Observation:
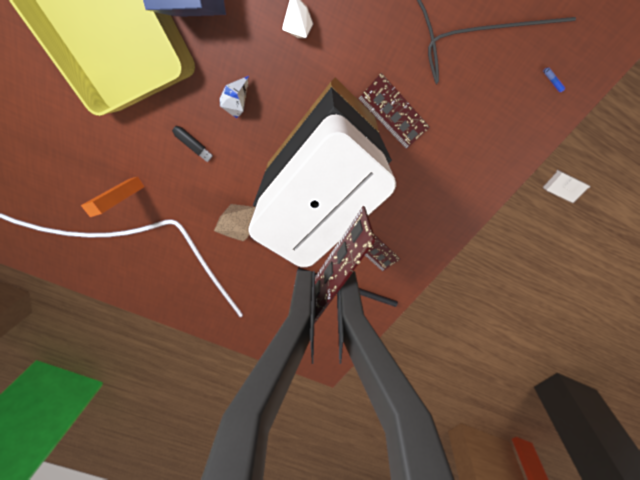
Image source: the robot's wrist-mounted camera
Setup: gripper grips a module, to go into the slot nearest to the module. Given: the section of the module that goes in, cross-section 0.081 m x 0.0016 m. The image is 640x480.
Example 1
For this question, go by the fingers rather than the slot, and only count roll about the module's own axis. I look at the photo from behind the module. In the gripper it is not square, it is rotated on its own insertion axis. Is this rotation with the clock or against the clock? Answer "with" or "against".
with

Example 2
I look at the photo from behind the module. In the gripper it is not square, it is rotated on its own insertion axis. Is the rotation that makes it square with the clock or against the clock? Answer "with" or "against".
against

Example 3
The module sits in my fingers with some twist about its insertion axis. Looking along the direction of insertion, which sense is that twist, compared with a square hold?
Clockwise

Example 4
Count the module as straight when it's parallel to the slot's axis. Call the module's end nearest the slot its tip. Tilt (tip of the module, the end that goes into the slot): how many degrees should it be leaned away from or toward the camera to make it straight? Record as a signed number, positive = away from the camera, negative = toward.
-7°

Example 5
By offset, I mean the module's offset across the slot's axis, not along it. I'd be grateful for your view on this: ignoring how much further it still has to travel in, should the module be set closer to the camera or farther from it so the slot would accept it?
closer

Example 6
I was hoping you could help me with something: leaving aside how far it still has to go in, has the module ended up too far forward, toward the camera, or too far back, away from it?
back

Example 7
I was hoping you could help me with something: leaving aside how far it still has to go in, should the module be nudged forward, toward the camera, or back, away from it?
forward

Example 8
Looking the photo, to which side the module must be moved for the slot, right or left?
Right

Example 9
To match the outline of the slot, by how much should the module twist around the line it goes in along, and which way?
Clockwise, 12°.

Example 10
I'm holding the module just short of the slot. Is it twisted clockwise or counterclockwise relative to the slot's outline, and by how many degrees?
Counterclockwise, 12 degrees.
